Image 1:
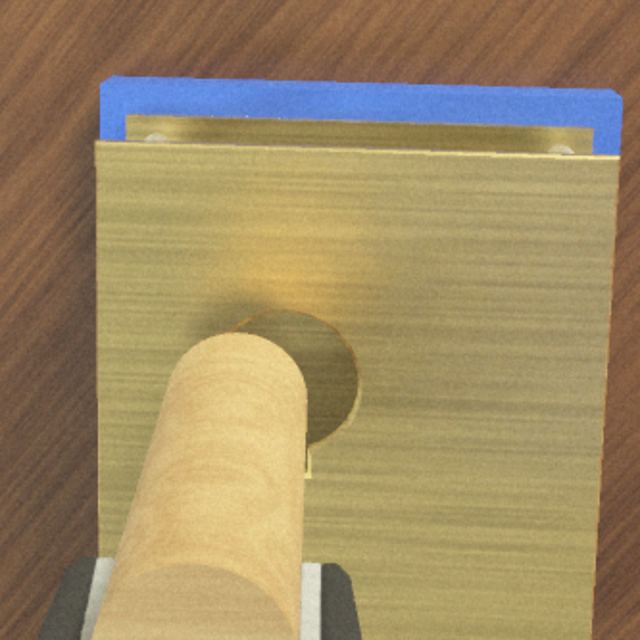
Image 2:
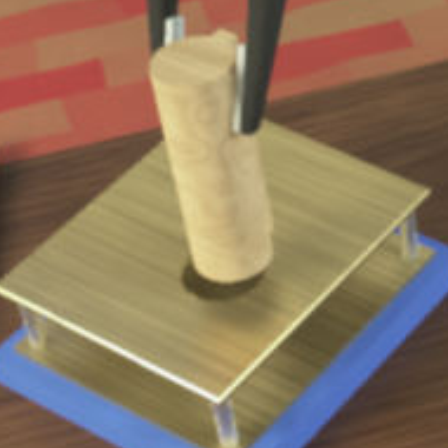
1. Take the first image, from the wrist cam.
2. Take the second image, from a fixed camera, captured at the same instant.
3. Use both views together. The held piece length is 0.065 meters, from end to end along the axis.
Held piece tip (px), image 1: (237, 399)
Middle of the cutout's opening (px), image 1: (284, 384)
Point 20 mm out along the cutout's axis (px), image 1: (274, 436)
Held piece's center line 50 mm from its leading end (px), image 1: (207, 580)
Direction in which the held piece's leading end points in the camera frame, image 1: [0.01, -0.19, 0.98]
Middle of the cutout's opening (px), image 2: (223, 269)
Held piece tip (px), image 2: (233, 255)
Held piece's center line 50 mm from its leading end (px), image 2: (202, 108)
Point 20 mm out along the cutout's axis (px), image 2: (212, 216)
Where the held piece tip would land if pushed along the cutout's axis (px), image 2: (238, 280)
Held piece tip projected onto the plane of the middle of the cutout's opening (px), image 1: (243, 375)

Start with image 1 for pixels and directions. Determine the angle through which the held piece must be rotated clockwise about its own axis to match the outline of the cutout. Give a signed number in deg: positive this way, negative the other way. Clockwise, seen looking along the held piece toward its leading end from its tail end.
0.0

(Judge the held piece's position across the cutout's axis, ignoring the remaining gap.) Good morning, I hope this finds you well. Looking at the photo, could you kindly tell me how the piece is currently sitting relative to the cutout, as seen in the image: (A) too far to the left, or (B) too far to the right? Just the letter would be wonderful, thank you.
A

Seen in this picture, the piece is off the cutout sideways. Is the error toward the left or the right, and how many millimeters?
Toward the left, 6.7 mm

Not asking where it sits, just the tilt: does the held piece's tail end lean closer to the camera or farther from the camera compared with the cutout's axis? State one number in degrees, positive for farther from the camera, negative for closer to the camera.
0.9

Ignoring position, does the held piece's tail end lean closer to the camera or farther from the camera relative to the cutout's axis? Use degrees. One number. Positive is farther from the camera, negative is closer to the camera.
0.9

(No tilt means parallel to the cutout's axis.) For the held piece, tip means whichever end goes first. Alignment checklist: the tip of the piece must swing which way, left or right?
right

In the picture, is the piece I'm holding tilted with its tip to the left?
Yes

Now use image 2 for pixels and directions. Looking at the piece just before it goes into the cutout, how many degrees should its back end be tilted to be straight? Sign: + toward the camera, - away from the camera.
+2.8°

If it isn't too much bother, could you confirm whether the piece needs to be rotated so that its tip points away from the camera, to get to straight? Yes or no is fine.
Yes
